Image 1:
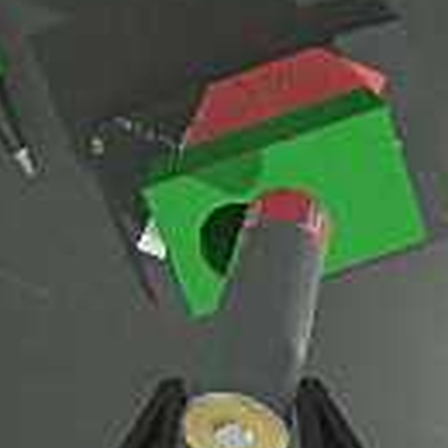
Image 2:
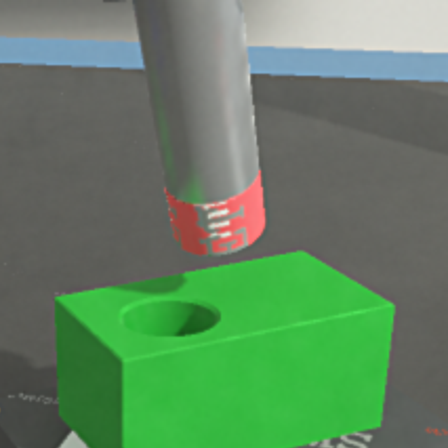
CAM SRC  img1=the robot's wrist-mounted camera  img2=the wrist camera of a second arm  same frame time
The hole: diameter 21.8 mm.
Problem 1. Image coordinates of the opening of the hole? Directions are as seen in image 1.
(238, 241)
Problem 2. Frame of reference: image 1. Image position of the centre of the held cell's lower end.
(287, 221)
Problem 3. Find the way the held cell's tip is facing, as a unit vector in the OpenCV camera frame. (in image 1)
[0.19, -0.52, 0.83]
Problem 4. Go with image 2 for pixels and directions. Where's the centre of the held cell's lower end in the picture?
(218, 227)
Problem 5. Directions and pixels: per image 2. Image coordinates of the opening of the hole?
(169, 315)
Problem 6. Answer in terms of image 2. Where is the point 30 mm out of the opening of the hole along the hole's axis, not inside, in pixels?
(171, 185)
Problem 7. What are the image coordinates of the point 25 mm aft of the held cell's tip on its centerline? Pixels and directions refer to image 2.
(205, 133)
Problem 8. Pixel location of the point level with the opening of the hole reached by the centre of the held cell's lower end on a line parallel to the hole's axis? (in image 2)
(216, 294)
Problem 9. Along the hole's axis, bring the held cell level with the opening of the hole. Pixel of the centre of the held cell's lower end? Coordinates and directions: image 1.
(284, 201)
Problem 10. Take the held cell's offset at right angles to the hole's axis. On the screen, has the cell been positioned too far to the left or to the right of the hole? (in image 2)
It has been positioned too far to the right.
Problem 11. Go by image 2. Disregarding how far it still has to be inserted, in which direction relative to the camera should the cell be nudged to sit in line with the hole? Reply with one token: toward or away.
toward
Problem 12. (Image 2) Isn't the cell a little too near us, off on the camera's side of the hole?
No
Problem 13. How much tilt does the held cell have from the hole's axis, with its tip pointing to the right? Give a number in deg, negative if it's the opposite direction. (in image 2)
8.3
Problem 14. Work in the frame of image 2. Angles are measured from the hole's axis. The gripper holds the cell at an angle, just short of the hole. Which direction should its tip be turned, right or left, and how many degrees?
Left, 8.3 degrees
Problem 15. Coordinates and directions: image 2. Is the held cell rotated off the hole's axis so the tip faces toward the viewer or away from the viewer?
away
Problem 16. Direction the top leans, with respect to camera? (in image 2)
Toward the camera.
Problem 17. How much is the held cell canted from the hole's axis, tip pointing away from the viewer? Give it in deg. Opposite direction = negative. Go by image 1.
-16.1
